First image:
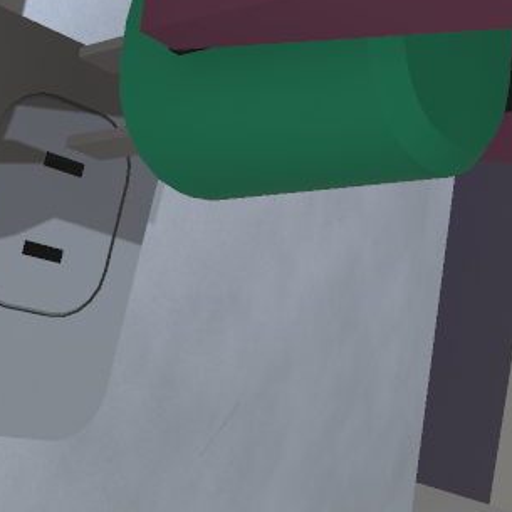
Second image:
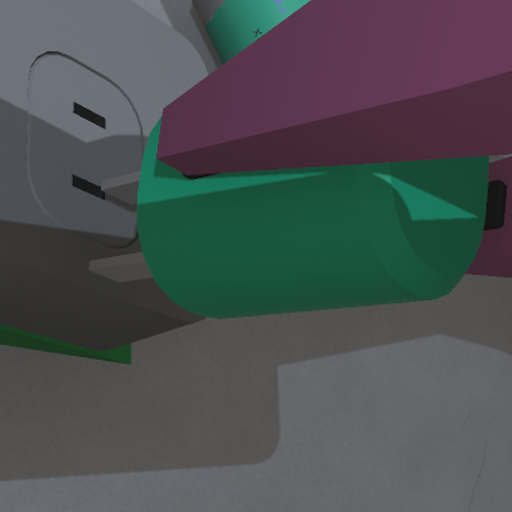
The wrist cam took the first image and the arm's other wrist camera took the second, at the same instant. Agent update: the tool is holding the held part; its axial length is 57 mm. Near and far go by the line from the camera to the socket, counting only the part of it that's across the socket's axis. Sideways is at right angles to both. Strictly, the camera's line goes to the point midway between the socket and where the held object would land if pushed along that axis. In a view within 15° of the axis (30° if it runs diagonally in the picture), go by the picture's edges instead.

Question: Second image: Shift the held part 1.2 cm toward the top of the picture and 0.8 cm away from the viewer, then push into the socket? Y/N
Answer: No. Tilt the held part's back end 8° toward the top of the picture and 7° away from the viewer, pivoting on its tip. Then make that move, and push it straight in.
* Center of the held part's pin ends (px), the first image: (88, 104)
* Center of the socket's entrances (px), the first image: (53, 208)
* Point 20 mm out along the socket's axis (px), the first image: (146, 224)
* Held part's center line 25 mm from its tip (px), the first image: (223, 76)
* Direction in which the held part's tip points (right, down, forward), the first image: [-0.74, 0.00, 0.67]
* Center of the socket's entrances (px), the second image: (89, 151)
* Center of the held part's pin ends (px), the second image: (109, 232)
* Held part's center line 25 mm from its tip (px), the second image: (229, 208)
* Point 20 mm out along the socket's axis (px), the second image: (179, 102)
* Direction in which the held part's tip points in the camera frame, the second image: [-0.74, 0.00, 0.67]
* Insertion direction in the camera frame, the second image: [-0.76, 0.17, 0.63]
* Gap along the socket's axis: 0.4 cm
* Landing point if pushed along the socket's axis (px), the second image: (93, 239)
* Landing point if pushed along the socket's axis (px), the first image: (72, 103)
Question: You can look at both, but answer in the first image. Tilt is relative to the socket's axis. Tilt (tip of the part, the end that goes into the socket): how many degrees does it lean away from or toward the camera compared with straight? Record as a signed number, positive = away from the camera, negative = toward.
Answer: -3°
